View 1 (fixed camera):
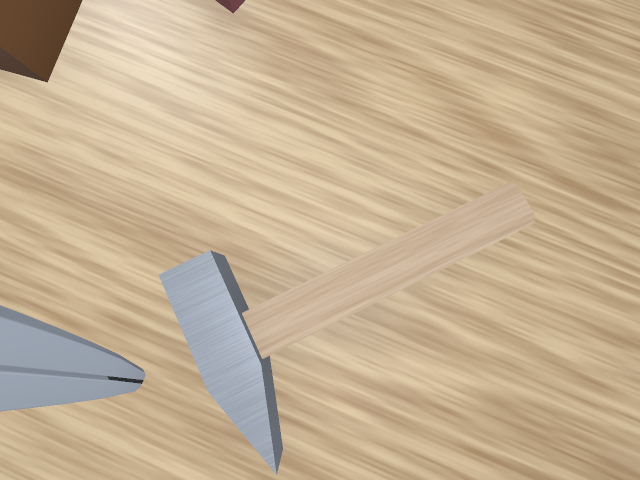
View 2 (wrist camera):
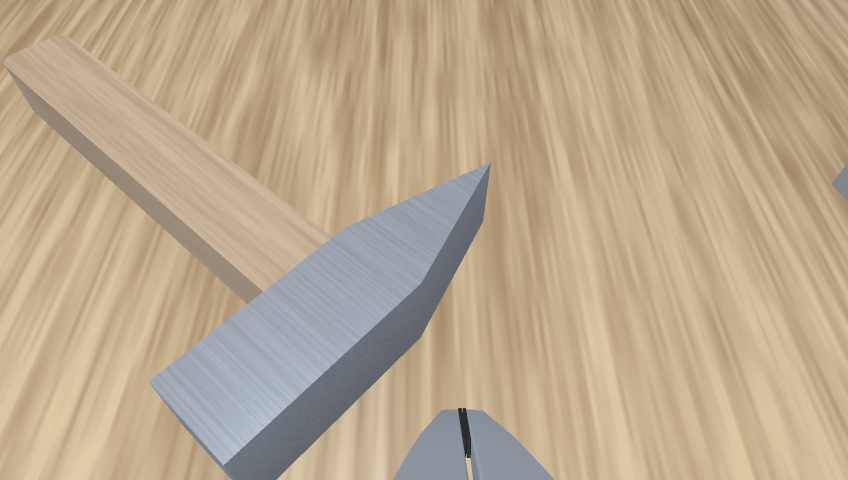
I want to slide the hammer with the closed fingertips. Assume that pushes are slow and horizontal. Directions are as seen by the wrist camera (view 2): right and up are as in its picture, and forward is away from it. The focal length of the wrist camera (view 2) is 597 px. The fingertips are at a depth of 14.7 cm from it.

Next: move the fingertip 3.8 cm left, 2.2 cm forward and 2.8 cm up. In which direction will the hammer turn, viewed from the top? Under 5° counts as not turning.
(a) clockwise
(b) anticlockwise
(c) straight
c

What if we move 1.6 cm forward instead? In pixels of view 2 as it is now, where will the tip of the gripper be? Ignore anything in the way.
(458, 398)

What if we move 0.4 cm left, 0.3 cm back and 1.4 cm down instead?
(445, 475)

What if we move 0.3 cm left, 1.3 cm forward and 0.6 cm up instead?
(448, 381)

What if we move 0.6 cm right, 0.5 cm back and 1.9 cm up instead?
(487, 340)
